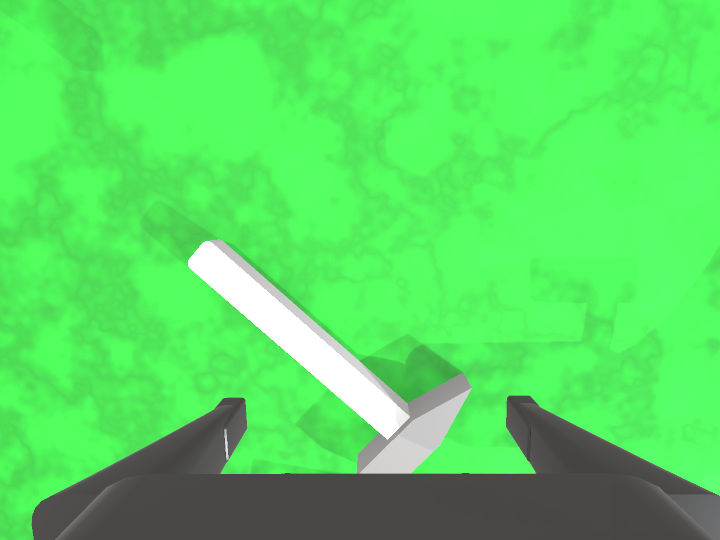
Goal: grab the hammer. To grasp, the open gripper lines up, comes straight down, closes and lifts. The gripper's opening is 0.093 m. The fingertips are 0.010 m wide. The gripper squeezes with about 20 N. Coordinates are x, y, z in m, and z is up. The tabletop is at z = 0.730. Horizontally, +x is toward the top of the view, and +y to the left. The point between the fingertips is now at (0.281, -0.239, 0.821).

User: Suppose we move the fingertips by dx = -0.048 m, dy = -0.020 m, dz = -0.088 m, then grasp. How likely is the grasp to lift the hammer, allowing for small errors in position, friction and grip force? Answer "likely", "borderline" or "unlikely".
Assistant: likely
